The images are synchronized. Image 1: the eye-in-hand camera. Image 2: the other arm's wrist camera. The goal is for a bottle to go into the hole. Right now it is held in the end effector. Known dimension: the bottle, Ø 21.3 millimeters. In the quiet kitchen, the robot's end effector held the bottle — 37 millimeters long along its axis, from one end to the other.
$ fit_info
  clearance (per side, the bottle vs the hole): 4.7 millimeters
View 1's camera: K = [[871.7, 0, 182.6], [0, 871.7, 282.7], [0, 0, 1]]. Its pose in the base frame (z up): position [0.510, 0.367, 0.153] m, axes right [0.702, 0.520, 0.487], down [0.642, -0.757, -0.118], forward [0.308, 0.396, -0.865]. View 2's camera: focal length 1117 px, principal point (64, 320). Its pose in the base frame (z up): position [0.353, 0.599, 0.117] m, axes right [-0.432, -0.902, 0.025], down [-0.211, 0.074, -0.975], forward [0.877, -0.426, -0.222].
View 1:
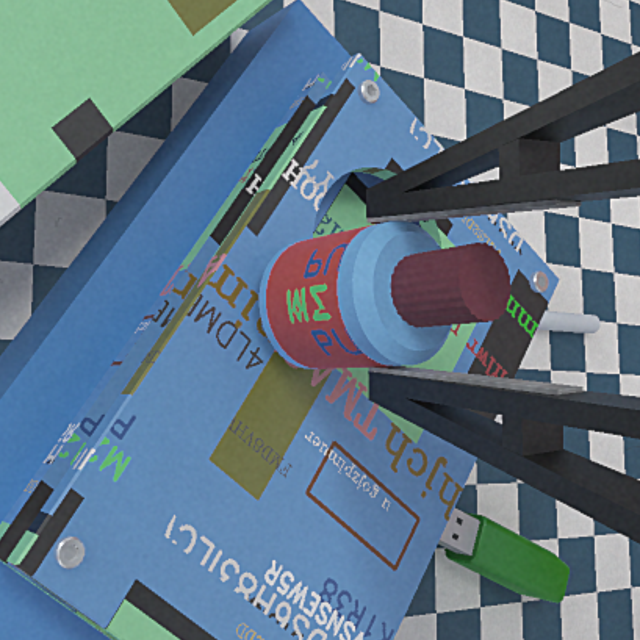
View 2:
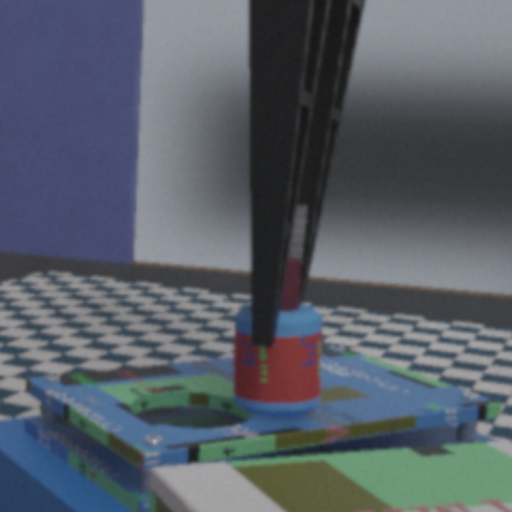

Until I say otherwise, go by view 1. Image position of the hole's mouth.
(380, 250)
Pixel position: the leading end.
(301, 305)
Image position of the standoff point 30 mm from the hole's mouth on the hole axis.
(516, 220)
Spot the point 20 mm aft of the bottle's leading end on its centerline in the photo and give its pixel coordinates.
(389, 294)
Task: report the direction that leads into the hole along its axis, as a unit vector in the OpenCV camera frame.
[-0.49, 0.12, 0.87]
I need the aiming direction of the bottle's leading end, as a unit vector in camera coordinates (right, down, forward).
[-0.54, 0.11, 0.84]
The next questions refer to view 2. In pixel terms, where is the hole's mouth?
(191, 409)
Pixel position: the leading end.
(276, 407)
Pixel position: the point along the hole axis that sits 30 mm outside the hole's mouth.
(197, 291)
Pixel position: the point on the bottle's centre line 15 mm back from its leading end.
(277, 348)
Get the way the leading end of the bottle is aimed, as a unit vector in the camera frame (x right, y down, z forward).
[0.03, 0.98, 0.19]
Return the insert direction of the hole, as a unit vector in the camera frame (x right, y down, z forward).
[-0.02, 0.97, 0.22]
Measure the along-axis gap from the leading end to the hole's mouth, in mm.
1
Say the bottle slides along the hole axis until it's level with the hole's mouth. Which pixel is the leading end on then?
(276, 409)
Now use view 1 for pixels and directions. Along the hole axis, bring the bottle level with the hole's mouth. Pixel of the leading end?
(299, 306)
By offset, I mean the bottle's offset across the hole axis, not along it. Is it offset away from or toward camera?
Toward
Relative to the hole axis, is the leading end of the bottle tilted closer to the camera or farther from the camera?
closer
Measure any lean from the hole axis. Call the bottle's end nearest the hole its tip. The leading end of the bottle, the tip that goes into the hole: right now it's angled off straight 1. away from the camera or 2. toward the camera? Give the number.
2
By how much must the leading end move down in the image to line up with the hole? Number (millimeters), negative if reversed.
-7
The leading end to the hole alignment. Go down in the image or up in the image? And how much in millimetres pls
7 mm up
